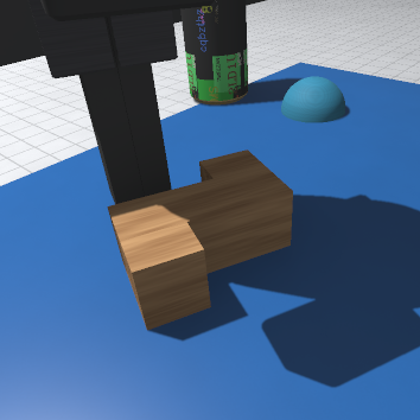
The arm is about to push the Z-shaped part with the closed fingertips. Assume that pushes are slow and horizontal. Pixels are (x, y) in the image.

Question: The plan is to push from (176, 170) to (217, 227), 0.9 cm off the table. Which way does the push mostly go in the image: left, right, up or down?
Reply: down

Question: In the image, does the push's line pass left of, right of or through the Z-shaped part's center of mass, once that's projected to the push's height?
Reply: Right of it

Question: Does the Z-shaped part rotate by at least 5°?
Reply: Yes.
